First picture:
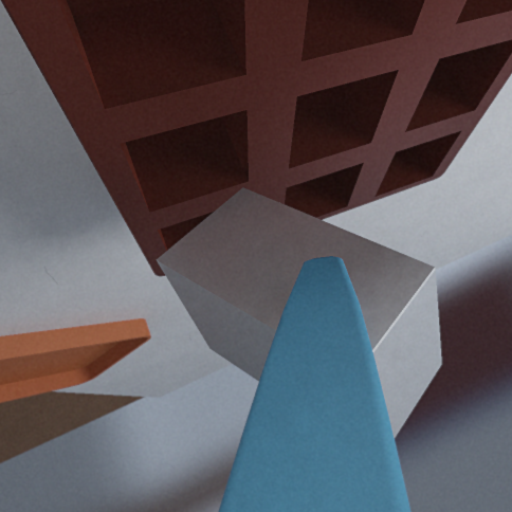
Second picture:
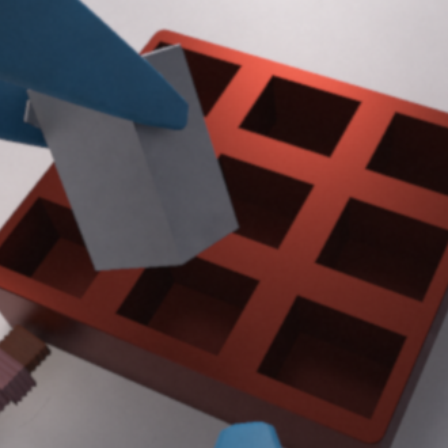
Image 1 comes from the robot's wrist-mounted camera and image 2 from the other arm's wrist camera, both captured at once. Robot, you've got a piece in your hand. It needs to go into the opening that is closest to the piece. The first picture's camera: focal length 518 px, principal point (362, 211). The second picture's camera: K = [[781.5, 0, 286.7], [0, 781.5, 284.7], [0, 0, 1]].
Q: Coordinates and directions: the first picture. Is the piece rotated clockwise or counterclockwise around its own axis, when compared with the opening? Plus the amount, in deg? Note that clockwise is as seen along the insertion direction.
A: 0.5° clockwise
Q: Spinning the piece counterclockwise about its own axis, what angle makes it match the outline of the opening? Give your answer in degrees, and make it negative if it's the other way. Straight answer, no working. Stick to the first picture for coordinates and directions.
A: 0.5
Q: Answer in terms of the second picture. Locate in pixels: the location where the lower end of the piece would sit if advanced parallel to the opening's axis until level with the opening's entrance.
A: (185, 302)
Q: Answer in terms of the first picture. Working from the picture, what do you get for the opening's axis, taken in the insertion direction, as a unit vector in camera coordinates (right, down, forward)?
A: [-0.42, -0.85, 0.31]
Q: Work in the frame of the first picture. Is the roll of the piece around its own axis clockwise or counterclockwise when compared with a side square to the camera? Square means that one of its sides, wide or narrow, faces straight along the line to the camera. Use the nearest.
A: Clockwise
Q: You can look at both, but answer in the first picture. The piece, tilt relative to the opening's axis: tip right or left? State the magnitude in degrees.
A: 28.7° left
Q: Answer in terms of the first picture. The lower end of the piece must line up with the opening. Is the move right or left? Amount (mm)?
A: 2.6 mm right
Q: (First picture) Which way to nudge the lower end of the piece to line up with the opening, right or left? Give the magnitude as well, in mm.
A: 2.6 mm right
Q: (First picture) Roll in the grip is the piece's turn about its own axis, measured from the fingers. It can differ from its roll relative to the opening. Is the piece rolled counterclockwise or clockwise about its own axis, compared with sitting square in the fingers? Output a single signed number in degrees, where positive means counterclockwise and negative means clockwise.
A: 0.0
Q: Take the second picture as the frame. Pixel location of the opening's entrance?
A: (188, 297)
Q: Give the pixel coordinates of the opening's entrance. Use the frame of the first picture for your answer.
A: (194, 165)
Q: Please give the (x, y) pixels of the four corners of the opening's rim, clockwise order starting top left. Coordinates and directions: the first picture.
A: (119, 143), (247, 109), (248, 181), (149, 212)
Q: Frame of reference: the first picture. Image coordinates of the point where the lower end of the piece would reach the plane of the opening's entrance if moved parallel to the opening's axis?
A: (185, 168)
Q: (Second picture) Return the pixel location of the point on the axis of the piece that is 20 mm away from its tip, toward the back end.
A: (146, 190)
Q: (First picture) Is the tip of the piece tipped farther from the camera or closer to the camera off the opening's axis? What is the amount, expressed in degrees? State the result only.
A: 29.9° farther
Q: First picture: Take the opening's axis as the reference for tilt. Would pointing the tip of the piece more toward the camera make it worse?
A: No
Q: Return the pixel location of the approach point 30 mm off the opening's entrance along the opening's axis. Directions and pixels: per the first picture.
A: (229, 254)
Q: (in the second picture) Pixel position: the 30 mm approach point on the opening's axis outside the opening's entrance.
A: (173, 250)
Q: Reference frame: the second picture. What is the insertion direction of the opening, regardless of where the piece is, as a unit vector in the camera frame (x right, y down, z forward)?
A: [0.05, 0.52, 0.85]
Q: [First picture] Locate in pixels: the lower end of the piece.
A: (225, 270)
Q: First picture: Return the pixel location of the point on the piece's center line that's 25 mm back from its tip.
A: (292, 307)
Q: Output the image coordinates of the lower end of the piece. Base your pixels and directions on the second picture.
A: (167, 249)
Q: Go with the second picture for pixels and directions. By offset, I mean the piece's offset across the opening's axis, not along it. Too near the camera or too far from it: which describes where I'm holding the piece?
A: Too near the camera.
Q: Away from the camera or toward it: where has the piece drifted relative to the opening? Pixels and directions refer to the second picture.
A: Toward it
